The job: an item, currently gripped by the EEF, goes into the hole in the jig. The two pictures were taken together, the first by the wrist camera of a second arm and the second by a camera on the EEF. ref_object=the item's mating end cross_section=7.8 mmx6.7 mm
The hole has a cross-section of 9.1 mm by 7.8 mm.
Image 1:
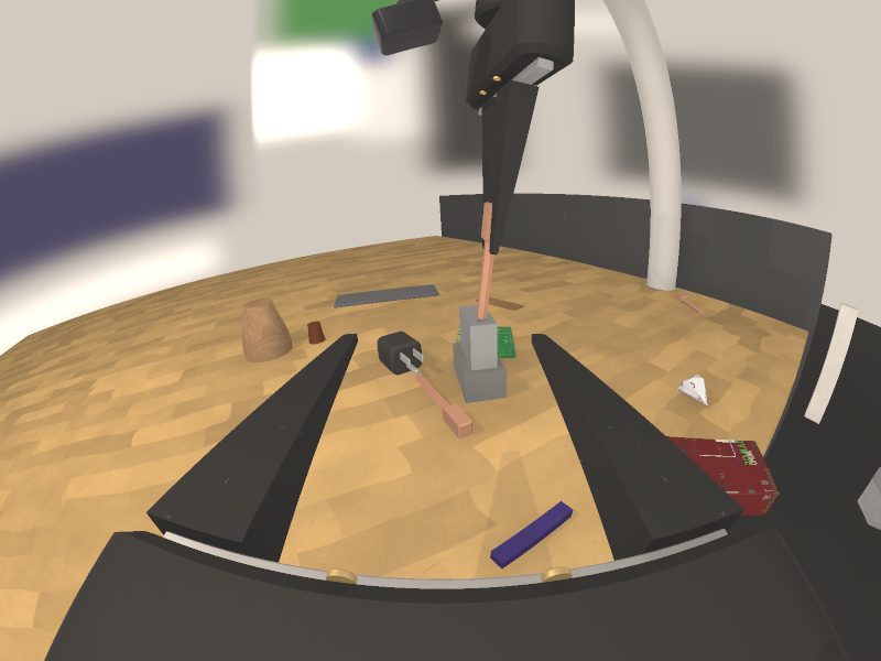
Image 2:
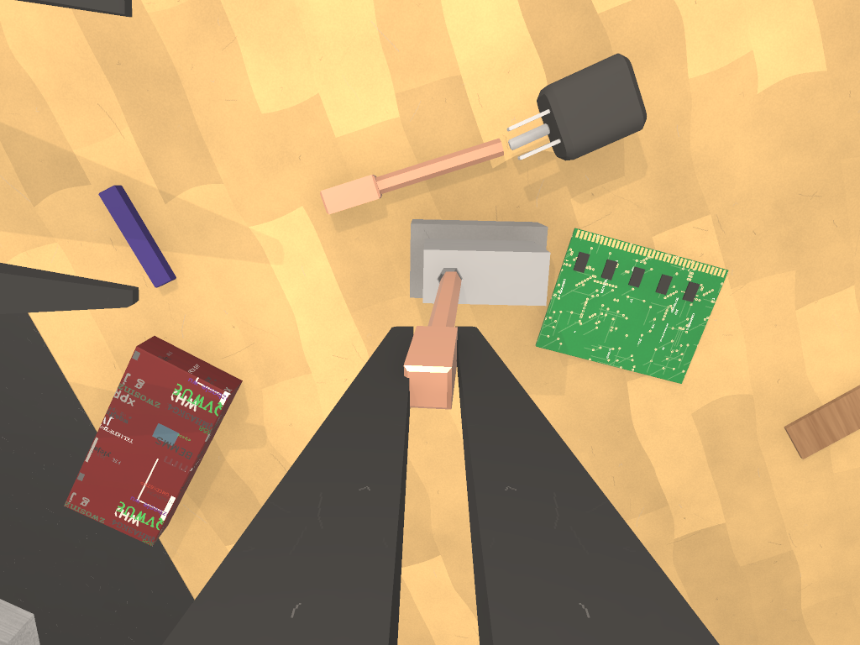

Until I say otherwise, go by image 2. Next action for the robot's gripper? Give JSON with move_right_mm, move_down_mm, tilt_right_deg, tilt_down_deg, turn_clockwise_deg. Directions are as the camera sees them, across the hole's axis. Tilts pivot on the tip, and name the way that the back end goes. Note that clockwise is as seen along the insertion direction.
{"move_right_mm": -0.3, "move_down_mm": 0.0, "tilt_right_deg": 6, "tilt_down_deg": -6, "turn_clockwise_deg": 1}
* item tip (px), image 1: (481, 316)
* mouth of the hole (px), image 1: (481, 320)
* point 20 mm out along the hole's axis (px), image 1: (481, 294)
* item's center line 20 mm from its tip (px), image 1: (484, 291)
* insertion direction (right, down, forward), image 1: [0.06, 0.92, 0.38]
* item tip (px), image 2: (451, 280)
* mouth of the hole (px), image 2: (450, 279)
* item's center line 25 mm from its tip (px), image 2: (446, 303)
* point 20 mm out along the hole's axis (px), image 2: (452, 290)
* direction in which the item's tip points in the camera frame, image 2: [0.10, -0.37, 0.92]
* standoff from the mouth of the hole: 2.4 mm
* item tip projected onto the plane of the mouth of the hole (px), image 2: (450, 279)
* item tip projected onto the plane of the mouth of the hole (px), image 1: (481, 319)
